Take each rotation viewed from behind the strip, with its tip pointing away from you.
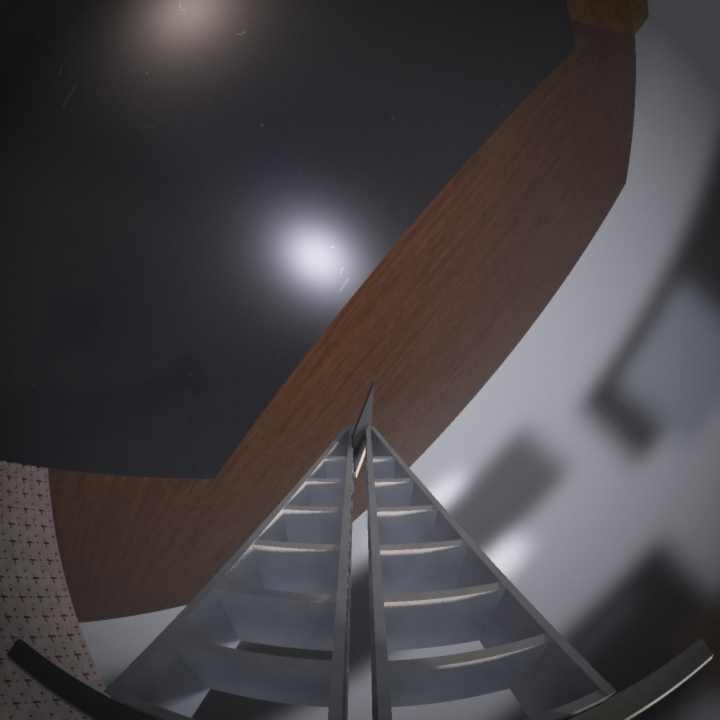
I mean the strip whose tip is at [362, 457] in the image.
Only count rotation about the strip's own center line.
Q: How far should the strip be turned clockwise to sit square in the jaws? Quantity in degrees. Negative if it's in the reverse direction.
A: -19
